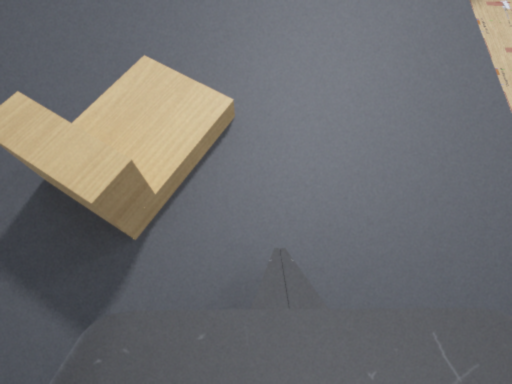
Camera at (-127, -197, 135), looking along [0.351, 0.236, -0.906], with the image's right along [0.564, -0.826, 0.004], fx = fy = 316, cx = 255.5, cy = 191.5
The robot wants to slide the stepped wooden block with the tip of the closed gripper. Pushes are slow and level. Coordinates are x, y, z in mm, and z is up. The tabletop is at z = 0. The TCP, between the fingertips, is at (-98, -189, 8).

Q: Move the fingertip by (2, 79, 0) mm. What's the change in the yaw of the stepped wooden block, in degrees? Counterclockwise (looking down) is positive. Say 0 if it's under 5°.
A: 0
